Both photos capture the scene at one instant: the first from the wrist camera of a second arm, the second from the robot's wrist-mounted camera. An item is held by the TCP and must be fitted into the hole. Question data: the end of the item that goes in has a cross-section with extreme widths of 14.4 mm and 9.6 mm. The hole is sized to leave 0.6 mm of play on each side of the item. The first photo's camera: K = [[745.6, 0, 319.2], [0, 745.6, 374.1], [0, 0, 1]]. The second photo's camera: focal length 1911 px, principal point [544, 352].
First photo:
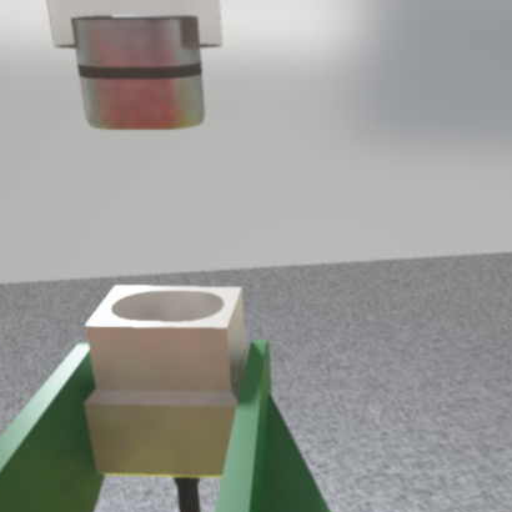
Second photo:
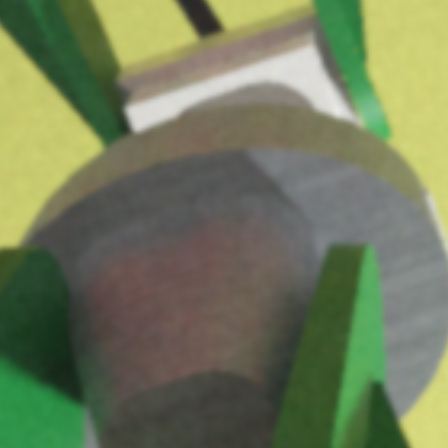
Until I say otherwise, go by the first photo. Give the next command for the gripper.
It's lined up and straight, so guide it straight in.
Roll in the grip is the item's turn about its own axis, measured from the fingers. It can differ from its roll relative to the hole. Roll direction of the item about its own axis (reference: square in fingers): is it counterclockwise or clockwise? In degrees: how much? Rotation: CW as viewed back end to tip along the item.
Counterclockwise, 17.2°
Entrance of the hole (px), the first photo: [167, 305]
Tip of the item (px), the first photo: [146, 122]
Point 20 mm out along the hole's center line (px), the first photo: [151, 158]
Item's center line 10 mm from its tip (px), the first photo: [136, 32]
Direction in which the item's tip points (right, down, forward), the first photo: [0.00, 0.88, 0.48]
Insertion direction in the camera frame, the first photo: [0.01, 0.88, 0.48]
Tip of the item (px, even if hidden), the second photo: [236, 193]
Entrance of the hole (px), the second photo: [244, 144]
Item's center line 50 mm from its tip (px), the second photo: [212, 365]
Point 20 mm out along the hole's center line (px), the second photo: [238, 186]
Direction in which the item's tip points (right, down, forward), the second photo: [-0.13, -0.28, 0.95]
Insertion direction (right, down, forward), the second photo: [-0.13, -0.28, 0.95]
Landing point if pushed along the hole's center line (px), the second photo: [243, 141]
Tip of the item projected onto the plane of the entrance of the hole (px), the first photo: [167, 306]
